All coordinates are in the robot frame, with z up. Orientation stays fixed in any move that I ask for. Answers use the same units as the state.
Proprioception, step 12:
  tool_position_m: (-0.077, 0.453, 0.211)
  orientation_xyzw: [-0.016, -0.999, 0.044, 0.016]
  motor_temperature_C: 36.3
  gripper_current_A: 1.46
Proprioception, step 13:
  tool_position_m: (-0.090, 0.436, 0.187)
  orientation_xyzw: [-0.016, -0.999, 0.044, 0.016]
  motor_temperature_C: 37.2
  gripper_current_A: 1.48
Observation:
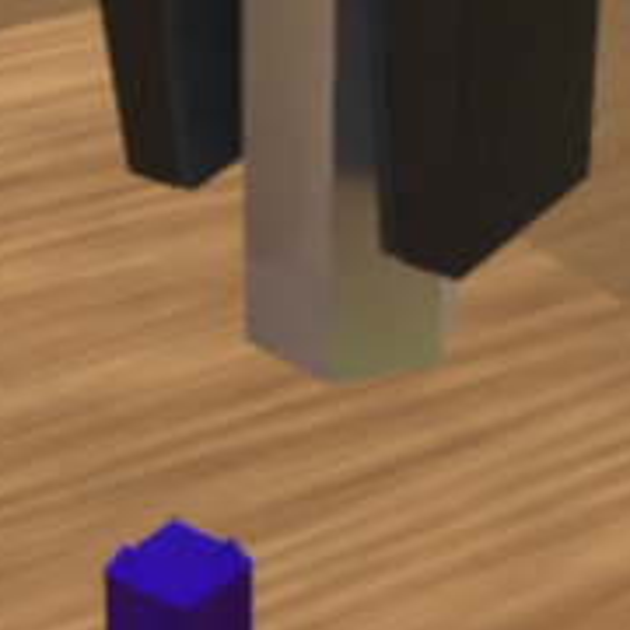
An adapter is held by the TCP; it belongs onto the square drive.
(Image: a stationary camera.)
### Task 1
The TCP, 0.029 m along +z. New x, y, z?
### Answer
(-0.090, 0.436, 0.216)
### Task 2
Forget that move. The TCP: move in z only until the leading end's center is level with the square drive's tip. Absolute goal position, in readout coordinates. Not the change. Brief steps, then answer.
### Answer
Now at (-0.090, 0.436, 0.187)
Move by (0.000, 0.000, -0.009)
x: -0.090 + 0.000 = -0.090
y: 0.436 + 0.000 = 0.436
z: 0.187 - 0.009 = 0.178
Answer: (-0.090, 0.436, 0.178)
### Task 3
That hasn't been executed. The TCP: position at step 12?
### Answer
(-0.077, 0.453, 0.211)
